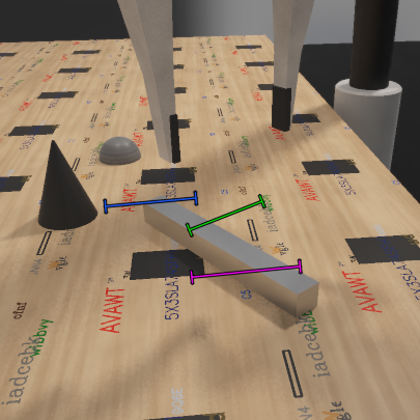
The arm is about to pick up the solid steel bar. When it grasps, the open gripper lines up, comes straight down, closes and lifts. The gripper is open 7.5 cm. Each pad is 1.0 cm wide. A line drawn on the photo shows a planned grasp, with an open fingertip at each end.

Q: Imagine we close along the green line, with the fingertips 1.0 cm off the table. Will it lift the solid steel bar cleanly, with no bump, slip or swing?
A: No
